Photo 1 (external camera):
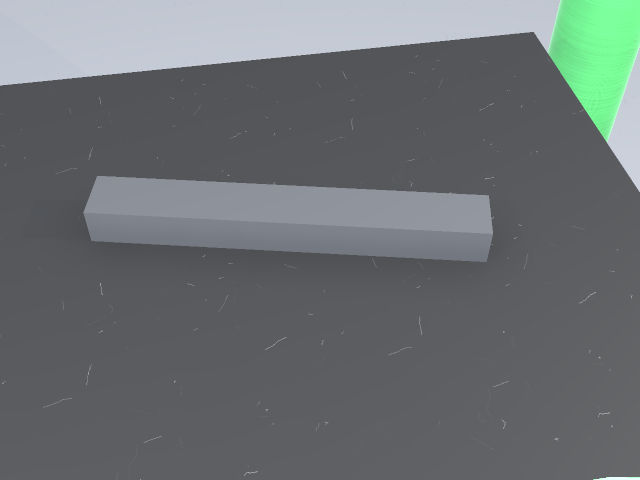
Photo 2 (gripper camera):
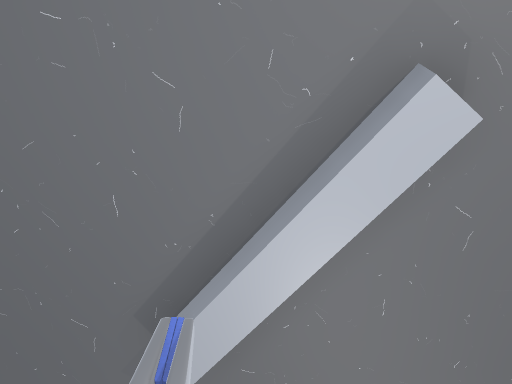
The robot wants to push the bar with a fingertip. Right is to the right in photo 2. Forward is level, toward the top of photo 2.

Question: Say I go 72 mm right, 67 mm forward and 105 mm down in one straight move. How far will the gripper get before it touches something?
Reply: All the way
